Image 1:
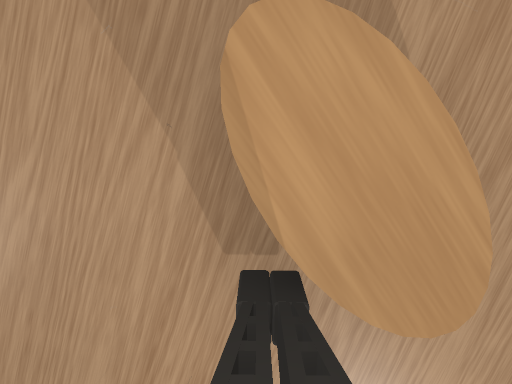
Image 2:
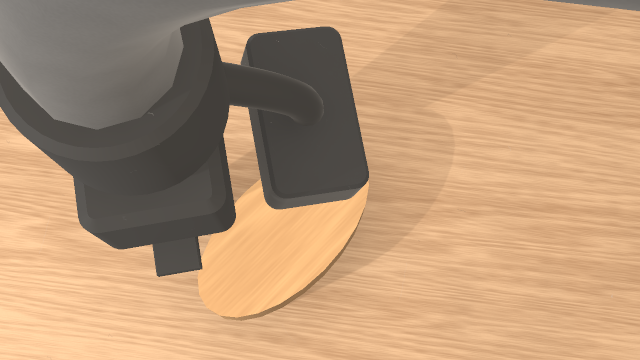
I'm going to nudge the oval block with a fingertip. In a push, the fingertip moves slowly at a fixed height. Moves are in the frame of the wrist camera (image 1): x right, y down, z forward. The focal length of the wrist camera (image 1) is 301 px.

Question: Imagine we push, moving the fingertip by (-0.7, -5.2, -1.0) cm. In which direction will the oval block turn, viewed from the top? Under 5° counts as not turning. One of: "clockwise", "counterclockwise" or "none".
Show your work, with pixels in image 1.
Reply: The push goes from (269, 288) to (249, 132).
In image 1, it goes mostly up.
The center of mass is at (348, 177). Projected to the push's height, it's at (344, 175).
The push's line passes left of the center of mass.
Pushing up, left of the center of mass, turns it clockwise.
Answer: clockwise
